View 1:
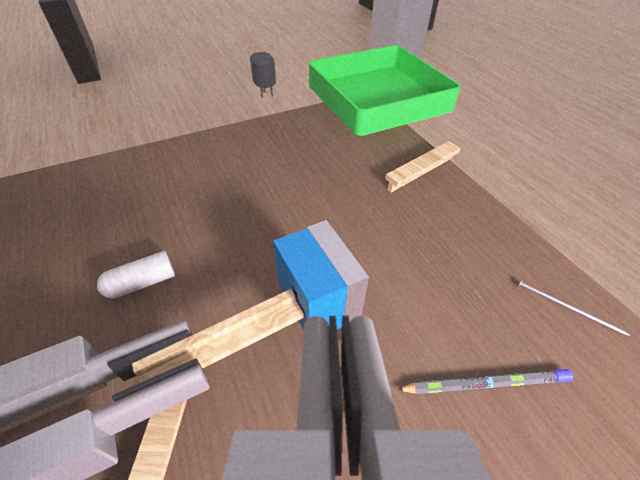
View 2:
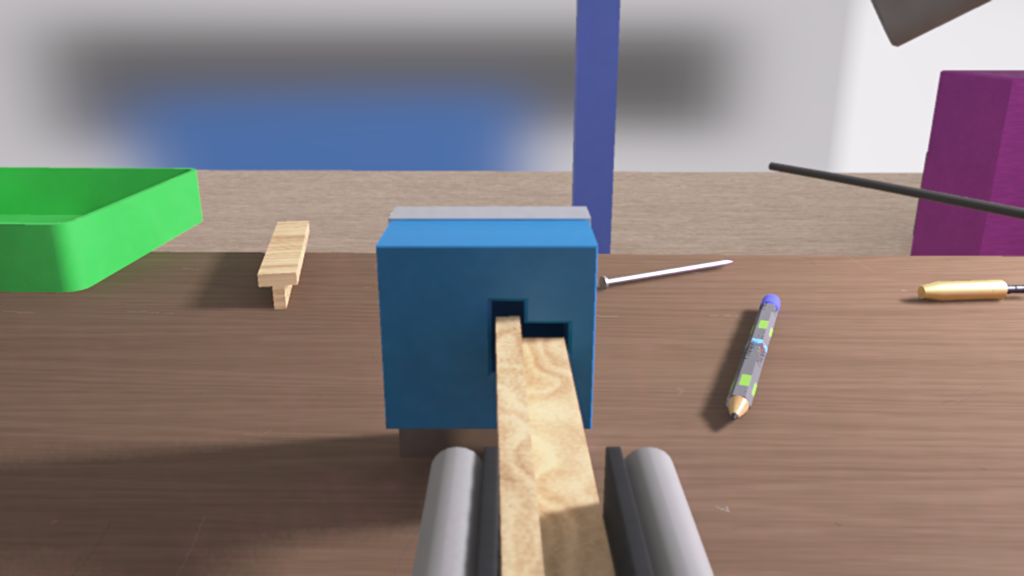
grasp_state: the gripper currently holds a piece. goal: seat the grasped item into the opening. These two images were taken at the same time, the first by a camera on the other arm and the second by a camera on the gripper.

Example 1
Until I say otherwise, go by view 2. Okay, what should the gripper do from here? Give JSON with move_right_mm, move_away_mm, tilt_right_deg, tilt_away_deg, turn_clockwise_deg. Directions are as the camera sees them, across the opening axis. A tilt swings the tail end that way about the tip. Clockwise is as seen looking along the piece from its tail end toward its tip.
{"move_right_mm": 0.1, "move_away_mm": -2.0, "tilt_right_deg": -1, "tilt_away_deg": -2, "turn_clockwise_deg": 0}
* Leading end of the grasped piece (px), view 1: (297,305)
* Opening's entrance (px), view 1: (298,303)
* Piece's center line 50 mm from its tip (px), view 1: (215,345)
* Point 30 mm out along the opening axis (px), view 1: (248,324)
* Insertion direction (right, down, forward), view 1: [0.89, -0.34, 0.31]
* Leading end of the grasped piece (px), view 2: (529,347)
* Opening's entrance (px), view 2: (529,338)
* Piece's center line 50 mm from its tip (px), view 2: (545,477)
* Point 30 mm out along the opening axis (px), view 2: (533,399)
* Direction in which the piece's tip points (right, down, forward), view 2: [-0.03, -0.35, 0.93]
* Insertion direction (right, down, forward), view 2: [0.00, -0.31, 0.95]
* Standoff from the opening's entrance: 0.5 mm
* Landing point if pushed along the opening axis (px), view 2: (529,346)
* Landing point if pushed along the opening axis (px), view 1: (298,305)
